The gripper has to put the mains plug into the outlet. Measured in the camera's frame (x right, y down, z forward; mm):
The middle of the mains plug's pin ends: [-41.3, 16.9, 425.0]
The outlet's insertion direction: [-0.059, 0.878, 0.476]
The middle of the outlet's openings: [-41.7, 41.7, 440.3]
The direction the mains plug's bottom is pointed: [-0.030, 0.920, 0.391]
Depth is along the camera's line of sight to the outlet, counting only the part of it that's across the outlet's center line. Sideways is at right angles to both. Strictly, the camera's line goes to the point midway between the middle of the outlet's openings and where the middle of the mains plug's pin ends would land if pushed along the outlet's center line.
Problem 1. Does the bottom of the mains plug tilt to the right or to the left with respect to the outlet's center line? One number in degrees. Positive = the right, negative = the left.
1

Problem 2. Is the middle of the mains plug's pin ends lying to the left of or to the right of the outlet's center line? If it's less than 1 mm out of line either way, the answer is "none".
left

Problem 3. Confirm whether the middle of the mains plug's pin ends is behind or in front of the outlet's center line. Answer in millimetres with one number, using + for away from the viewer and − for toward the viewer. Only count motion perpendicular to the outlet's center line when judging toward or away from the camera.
-1.5

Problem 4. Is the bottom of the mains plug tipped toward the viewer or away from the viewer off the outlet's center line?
toward
